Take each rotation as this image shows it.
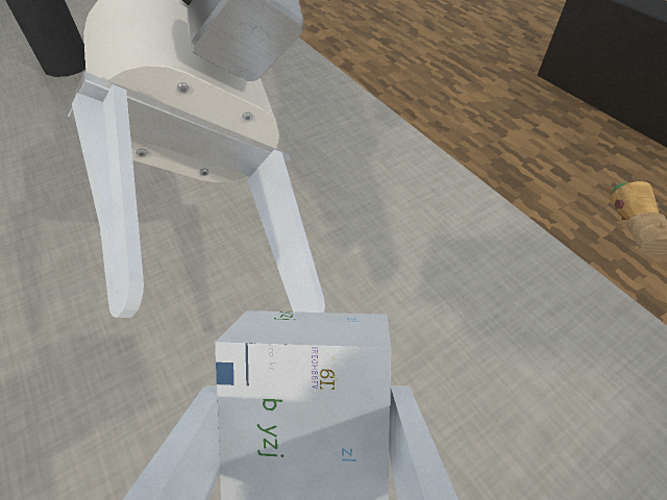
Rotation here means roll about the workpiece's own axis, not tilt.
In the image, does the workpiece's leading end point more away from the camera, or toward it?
Away

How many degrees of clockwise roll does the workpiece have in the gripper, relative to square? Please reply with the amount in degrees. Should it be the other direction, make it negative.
0
